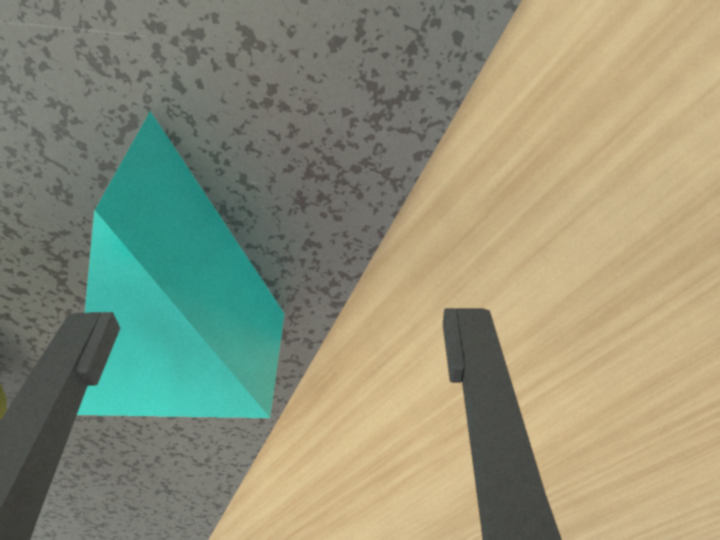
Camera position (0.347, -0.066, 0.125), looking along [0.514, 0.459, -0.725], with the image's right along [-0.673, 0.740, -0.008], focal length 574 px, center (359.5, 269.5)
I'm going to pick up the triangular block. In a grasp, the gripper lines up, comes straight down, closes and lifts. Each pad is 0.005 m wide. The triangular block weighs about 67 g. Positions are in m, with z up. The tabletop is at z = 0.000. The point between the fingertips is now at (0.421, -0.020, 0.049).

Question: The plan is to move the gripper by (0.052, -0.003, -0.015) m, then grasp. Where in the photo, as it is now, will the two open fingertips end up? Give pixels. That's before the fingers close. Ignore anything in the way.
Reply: (32, 367) and (278, 365)

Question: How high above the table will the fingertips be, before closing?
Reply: 0.034 m

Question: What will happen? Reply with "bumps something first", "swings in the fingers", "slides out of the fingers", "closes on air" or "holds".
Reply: holds
